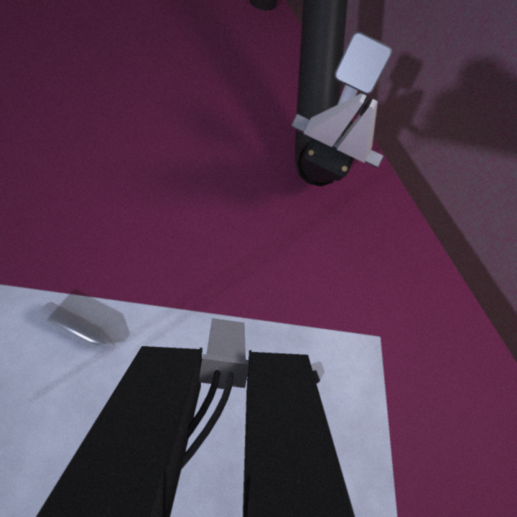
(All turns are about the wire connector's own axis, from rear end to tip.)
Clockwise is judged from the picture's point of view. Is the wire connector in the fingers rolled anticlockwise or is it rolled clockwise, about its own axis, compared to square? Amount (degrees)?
clockwise, 6.2 degrees

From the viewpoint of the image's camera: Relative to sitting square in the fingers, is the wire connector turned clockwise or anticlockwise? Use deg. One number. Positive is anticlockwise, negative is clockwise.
-6.2
